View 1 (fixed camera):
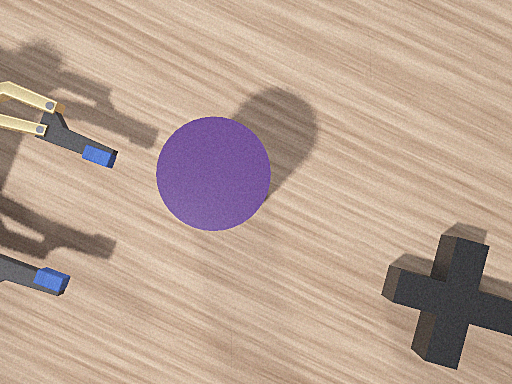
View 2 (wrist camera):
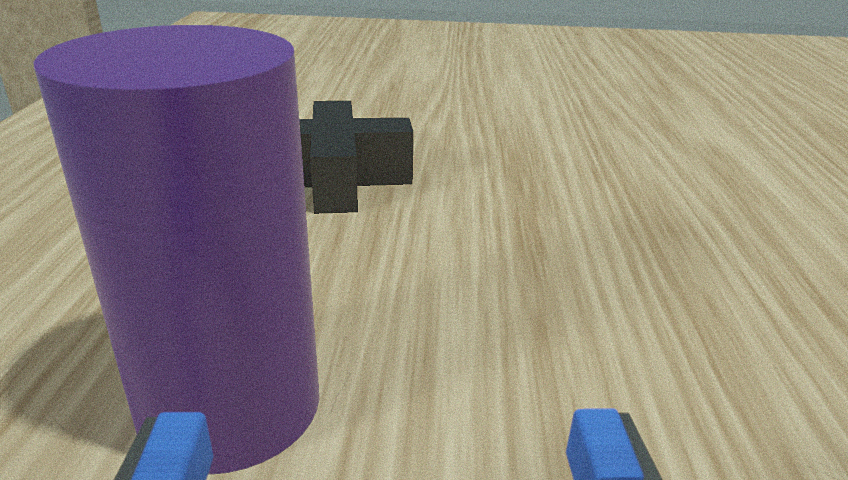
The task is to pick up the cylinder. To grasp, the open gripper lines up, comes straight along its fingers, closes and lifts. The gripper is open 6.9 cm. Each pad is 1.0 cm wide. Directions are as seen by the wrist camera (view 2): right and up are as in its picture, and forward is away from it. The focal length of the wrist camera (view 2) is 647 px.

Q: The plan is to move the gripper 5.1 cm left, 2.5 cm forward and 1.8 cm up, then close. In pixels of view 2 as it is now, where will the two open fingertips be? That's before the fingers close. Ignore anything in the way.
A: [20, 325] and [325, 324]

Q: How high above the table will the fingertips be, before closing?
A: 5.6 cm

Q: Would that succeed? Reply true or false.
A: false
